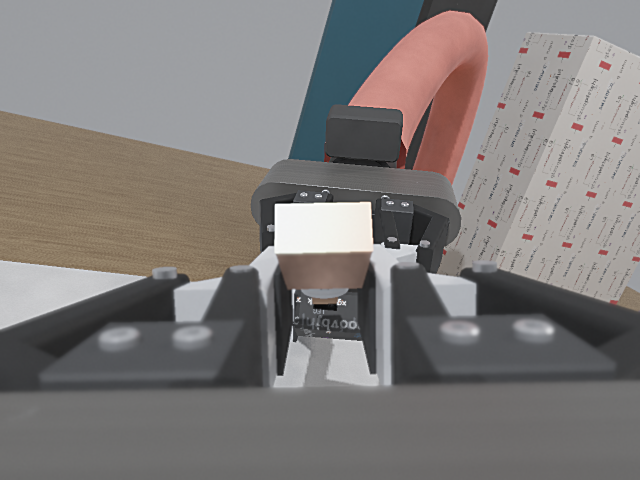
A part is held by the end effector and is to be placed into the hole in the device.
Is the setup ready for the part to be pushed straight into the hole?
No. Roll the part 6 degrees clockwise, as seen from its back end. Then push it straight in.

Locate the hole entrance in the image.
(325, 306)

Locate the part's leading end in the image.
(325, 300)

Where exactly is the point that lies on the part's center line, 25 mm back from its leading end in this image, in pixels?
(324, 283)

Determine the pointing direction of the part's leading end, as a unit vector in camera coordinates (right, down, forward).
[0.01, 0.31, 0.95]

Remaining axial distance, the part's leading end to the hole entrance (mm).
Hard to tell from nearly end-on: about 0 to 20 mm. A side view would help.

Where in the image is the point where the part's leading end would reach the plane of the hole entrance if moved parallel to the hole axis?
(325, 306)
